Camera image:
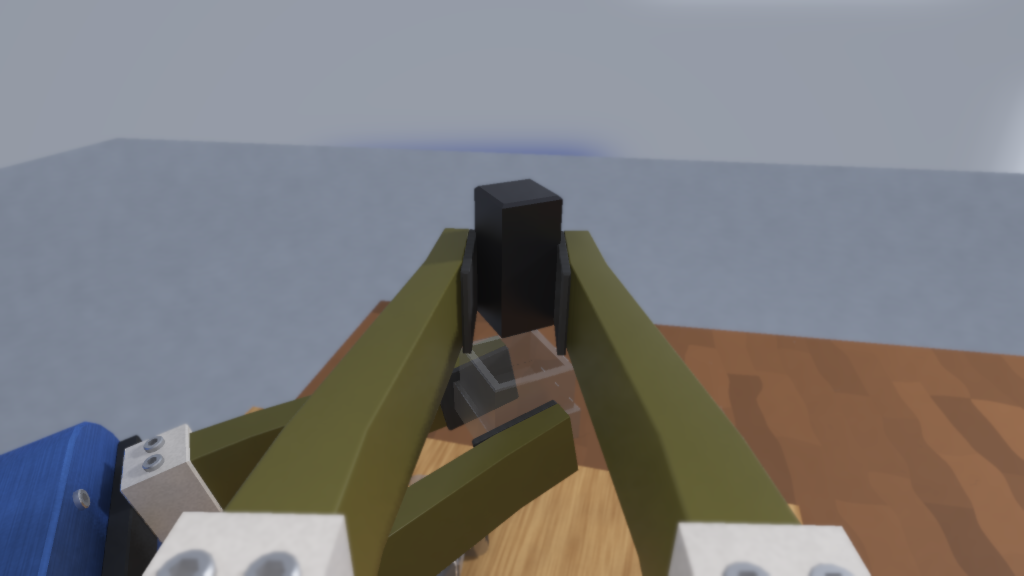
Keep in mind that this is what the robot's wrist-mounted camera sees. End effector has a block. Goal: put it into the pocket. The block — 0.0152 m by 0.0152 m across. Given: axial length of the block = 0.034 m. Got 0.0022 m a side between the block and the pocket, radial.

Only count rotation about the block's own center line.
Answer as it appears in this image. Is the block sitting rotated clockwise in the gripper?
No
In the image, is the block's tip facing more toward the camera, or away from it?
Away
